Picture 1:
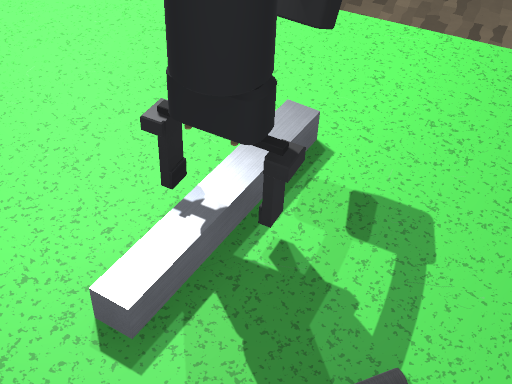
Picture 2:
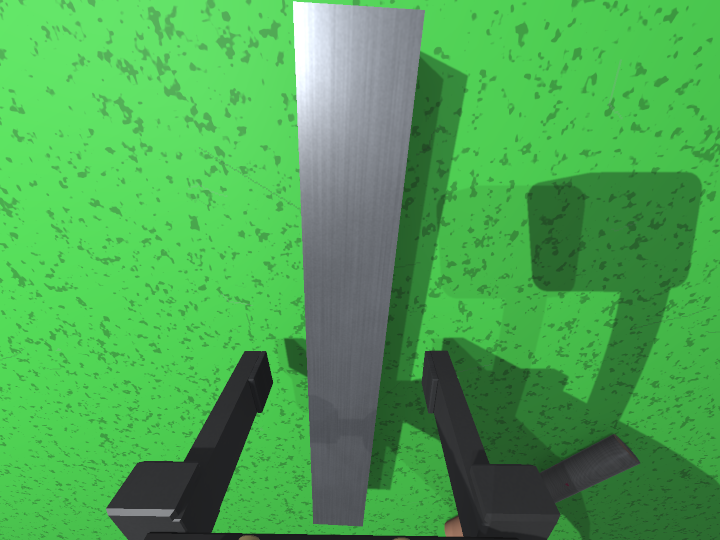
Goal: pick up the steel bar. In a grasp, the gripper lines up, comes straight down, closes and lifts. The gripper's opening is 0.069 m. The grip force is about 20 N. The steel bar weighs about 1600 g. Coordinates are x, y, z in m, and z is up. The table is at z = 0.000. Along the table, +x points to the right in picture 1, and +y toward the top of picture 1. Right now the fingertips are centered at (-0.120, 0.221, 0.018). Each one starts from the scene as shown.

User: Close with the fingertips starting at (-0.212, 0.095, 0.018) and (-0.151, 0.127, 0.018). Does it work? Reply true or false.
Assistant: false

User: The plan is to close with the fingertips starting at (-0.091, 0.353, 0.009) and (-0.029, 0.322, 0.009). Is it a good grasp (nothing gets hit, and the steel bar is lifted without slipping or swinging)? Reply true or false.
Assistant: false

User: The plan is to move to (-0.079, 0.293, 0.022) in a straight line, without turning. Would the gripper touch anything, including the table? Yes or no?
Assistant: No

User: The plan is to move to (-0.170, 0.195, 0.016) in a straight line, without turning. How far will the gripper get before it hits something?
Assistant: About 0.037 m

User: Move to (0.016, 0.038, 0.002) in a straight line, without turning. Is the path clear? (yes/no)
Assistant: no
